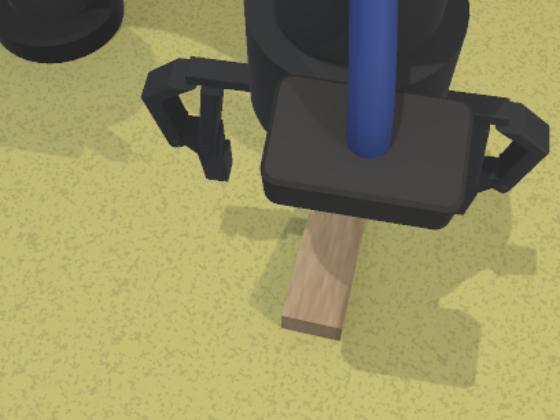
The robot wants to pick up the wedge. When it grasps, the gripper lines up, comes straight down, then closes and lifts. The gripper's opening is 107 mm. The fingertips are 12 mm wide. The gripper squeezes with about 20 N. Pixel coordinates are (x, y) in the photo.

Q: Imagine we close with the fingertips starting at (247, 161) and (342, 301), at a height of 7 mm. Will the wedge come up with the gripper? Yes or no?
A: No
